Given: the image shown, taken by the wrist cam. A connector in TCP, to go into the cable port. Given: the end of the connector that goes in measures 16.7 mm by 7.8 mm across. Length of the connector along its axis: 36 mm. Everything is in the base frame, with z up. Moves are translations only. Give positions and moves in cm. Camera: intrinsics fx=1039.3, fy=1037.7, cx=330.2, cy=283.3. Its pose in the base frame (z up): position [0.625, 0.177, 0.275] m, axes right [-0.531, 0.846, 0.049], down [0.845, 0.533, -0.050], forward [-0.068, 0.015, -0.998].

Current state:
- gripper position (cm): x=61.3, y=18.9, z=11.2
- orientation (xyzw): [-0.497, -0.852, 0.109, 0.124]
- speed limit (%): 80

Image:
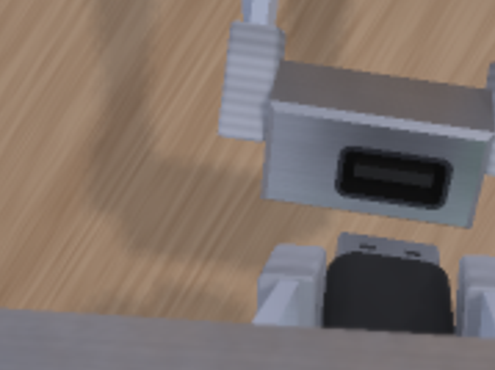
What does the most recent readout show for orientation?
[-0.497, -0.852, 0.109, 0.124]
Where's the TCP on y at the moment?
18.9 cm
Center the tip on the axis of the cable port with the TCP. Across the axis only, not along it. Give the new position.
x=60.7, y=18.6, z=11.8
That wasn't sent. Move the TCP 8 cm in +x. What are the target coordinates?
x=69.3, y=18.9, z=11.2
